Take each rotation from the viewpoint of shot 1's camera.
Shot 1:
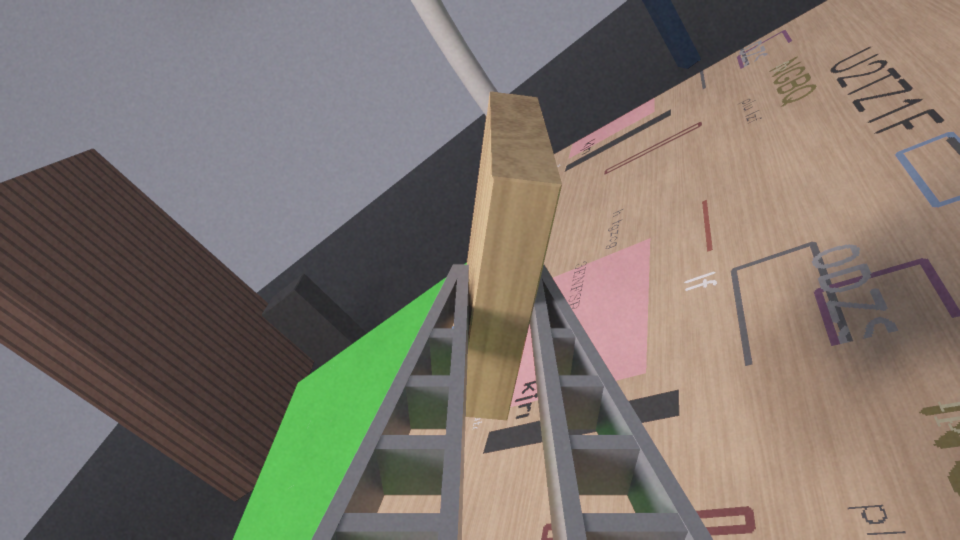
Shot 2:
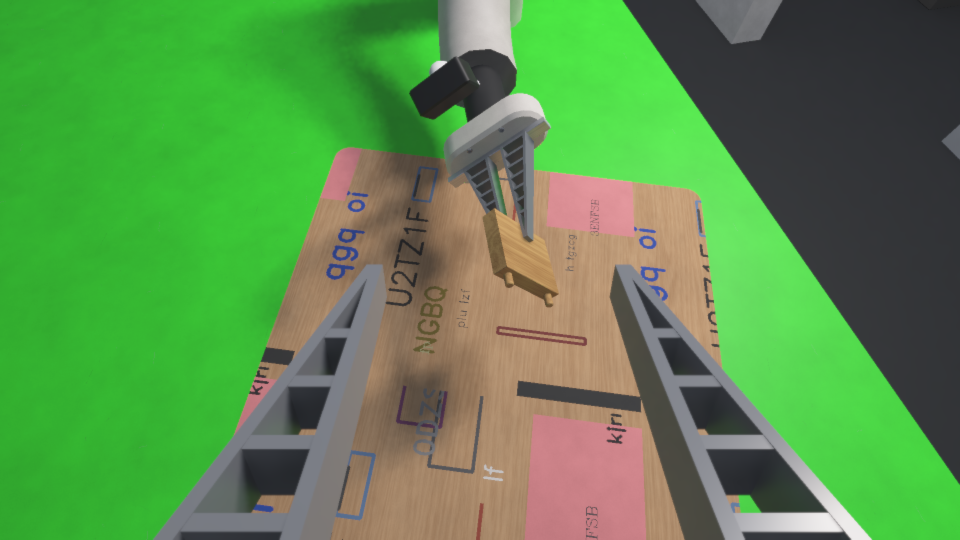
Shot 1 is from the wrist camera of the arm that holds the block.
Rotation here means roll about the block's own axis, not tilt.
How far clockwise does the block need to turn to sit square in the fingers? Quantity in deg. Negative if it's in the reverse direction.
-7.2
